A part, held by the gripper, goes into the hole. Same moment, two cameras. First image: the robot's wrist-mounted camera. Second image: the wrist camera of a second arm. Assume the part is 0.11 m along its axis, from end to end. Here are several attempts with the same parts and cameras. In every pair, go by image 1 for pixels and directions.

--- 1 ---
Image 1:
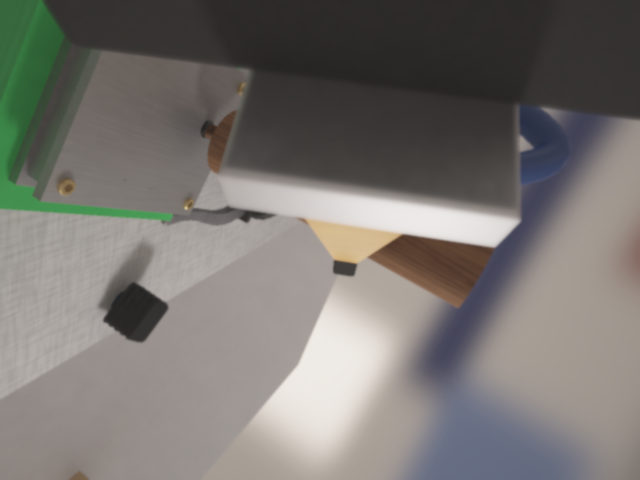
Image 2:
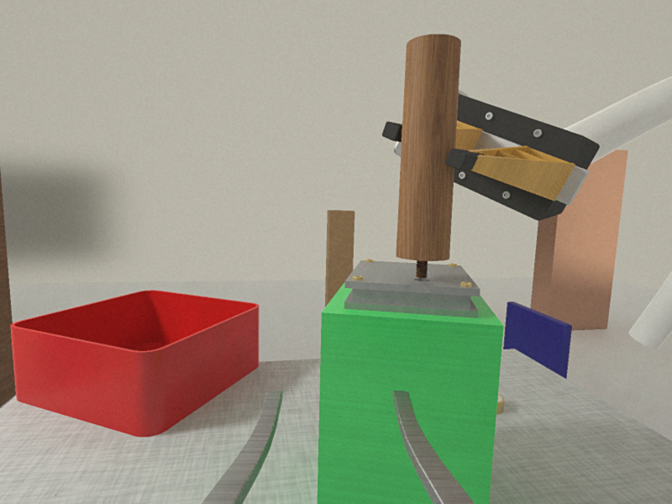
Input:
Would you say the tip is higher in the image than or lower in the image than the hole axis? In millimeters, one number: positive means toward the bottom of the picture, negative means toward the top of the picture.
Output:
0.3

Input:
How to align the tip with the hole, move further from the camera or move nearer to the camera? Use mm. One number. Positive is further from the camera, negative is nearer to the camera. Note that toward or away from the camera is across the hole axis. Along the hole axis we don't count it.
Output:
-0.2

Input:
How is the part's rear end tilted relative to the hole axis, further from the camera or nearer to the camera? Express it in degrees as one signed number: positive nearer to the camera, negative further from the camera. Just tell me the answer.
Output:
0
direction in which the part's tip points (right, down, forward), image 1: [-0.84, -0.48, 0.26]

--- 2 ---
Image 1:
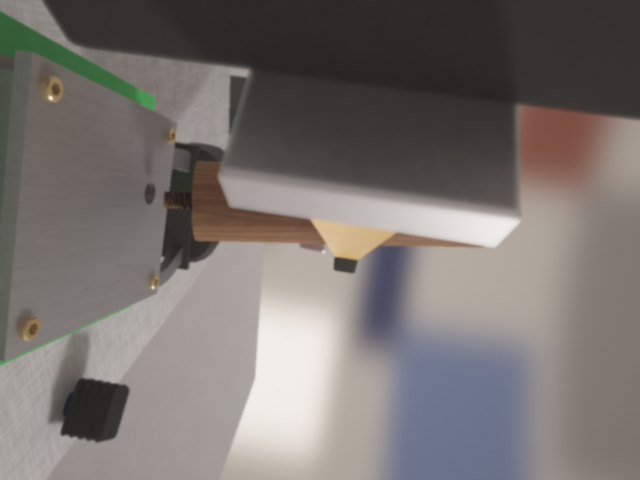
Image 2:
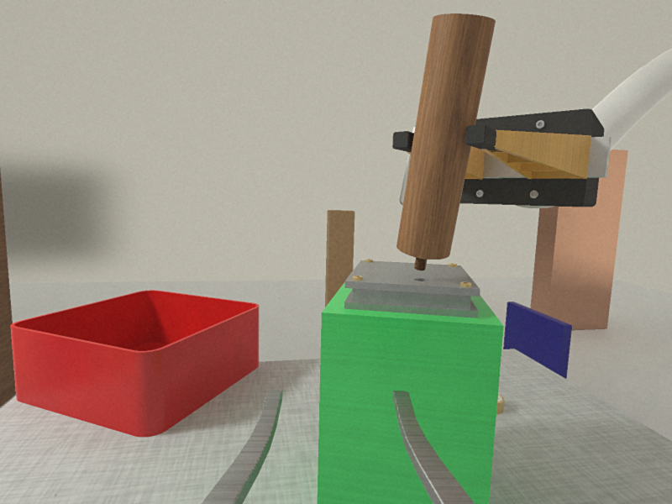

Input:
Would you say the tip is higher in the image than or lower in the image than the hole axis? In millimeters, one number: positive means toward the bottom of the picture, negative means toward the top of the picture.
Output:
1.4

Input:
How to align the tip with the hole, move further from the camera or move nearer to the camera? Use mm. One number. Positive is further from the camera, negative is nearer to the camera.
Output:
0.6

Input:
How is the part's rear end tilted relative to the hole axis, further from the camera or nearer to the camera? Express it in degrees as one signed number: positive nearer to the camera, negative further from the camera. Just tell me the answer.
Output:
-13
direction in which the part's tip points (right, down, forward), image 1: [-0.99, -0.03, -0.15]
